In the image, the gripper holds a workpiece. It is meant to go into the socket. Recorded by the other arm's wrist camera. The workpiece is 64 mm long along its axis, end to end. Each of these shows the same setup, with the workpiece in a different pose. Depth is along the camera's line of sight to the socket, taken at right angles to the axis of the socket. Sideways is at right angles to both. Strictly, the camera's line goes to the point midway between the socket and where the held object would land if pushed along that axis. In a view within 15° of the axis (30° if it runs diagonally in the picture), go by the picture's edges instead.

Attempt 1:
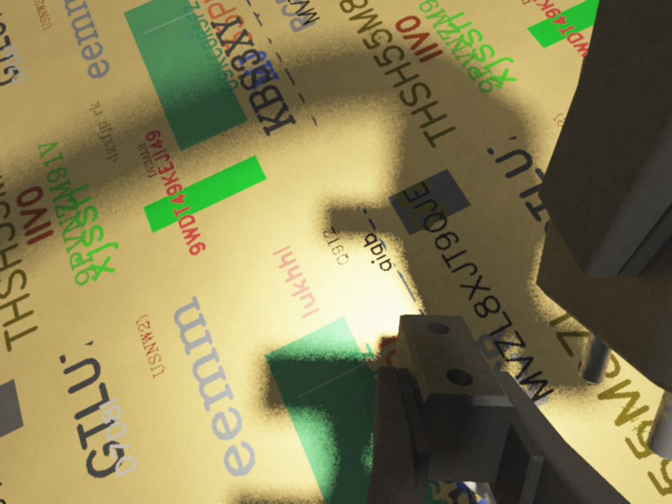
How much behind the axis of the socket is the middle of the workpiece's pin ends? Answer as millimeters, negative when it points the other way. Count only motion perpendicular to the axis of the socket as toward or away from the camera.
-1.2
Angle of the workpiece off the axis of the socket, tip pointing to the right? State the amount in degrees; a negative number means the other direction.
+1
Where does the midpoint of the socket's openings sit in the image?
(447, 350)
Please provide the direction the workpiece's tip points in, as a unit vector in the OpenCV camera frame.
[-0.04, 0.95, 0.31]

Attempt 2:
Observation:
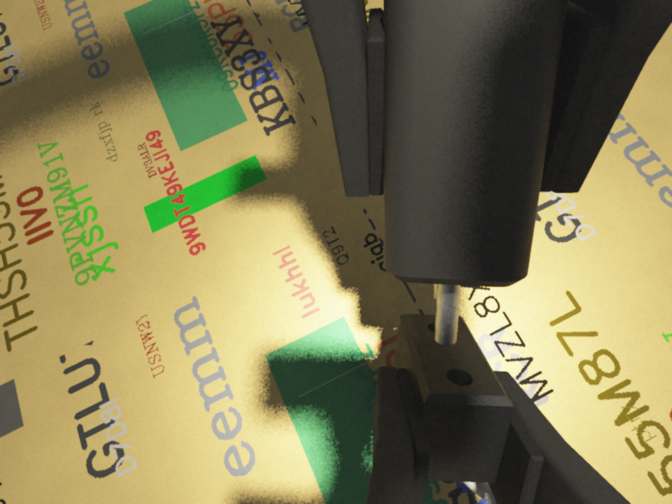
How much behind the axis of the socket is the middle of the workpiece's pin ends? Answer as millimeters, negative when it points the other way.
+0.8
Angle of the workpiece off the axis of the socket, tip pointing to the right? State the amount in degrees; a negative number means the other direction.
+4
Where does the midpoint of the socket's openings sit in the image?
(447, 350)
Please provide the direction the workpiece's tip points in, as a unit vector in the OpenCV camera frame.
[0.04, 0.94, 0.35]

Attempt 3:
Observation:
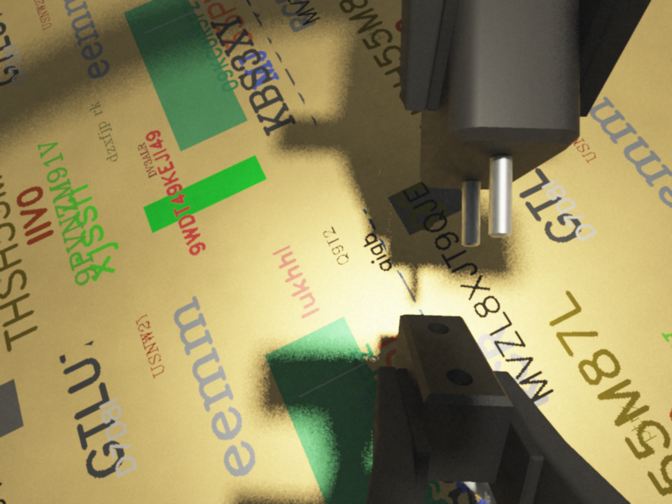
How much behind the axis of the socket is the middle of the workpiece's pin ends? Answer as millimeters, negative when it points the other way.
+8.8
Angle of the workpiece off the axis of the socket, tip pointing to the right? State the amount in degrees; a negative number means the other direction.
+8
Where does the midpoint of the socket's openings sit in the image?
(447, 350)
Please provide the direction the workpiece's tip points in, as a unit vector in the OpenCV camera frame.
[-0.04, 1.00, -0.08]

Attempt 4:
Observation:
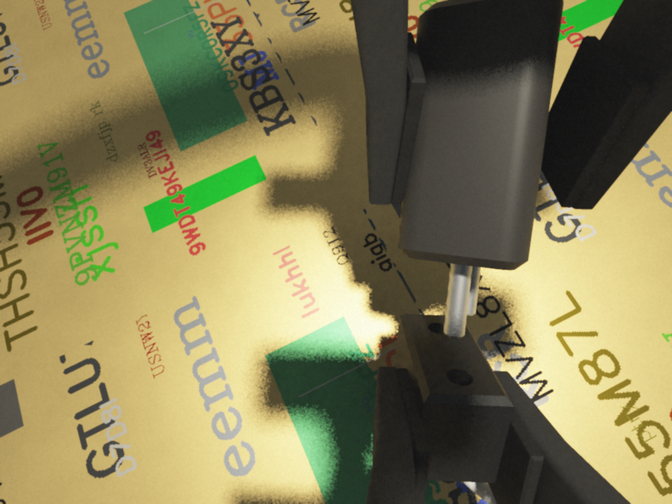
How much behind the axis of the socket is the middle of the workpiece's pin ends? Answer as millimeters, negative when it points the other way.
+4.6
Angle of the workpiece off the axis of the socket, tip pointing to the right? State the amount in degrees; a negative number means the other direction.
+3
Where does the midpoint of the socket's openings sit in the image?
(447, 350)
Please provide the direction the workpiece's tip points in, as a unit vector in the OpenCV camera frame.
[-0.06, 0.99, 0.14]

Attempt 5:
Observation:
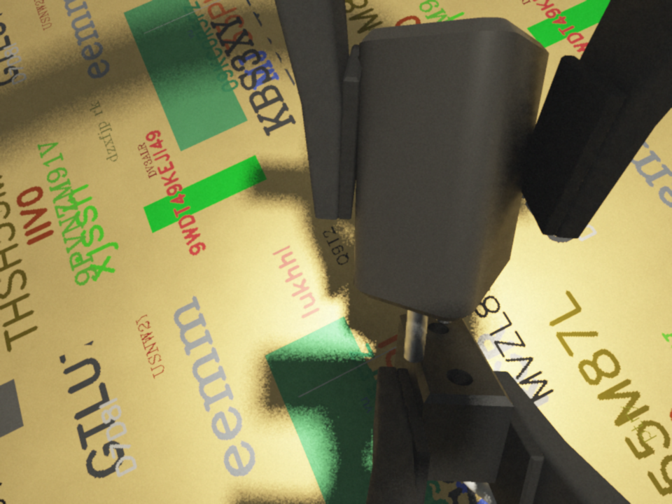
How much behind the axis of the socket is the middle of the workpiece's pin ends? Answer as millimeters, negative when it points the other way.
+2.8
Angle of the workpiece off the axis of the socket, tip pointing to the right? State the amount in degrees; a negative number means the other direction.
+1
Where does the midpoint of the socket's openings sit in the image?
(447, 350)
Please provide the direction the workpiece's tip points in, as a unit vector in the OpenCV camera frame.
[0.00, 0.93, 0.37]

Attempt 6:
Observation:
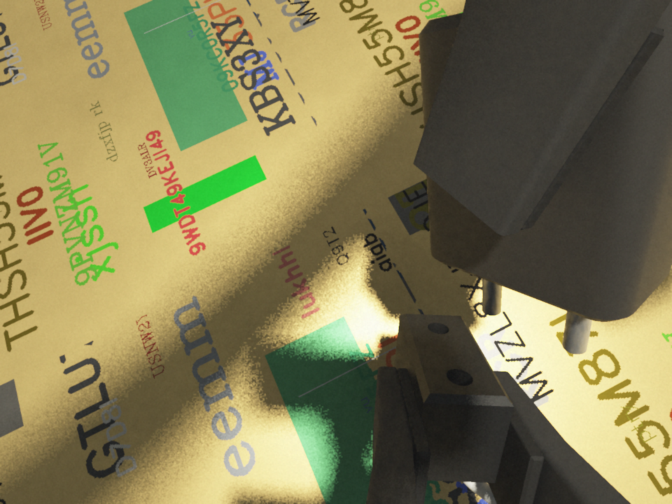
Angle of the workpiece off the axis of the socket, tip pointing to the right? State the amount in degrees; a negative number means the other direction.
+7
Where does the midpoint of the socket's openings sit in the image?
(447, 350)
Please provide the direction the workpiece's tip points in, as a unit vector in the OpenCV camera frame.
[0.16, 0.87, 0.46]
